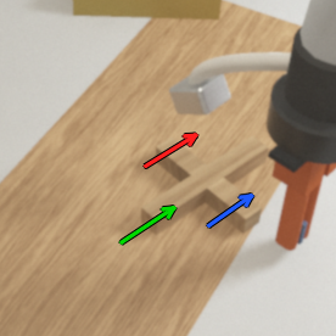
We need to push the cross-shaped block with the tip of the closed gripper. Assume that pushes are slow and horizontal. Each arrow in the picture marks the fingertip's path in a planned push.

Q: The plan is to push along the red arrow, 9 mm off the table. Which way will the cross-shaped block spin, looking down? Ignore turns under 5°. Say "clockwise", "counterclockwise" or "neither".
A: clockwise
